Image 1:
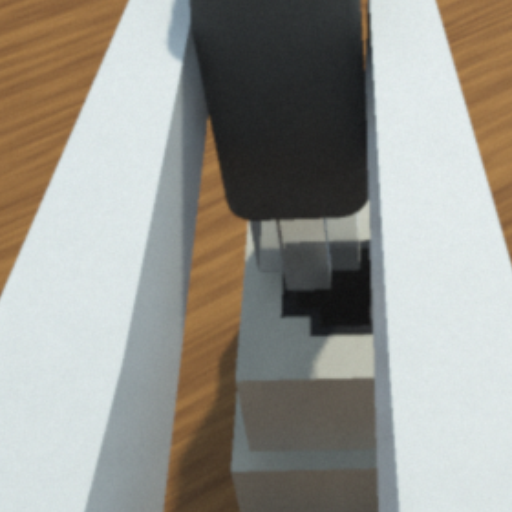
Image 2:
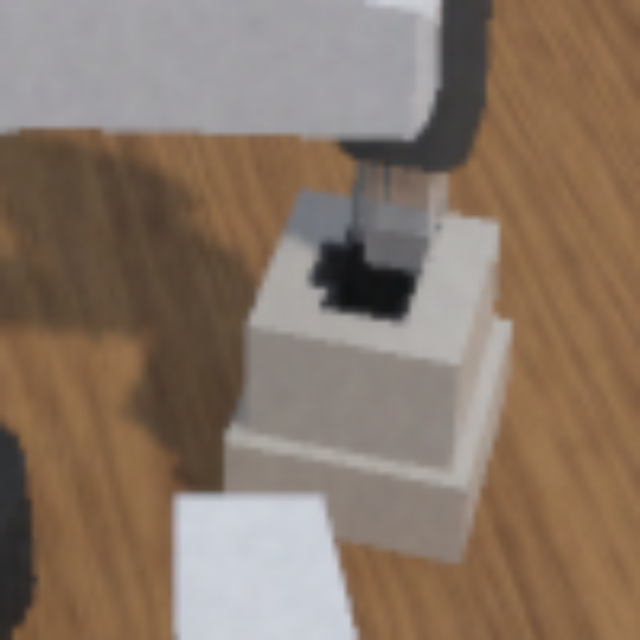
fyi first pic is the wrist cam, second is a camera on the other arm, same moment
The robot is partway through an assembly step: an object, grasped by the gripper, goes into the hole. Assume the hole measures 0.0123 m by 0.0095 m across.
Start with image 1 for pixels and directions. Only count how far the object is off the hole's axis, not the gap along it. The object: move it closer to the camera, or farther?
Closer
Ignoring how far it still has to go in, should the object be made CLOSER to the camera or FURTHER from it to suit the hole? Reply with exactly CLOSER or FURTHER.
CLOSER
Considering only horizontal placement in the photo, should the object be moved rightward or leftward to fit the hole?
It should be moved rightward.
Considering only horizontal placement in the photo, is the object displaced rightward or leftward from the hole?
It's displaced leftward.
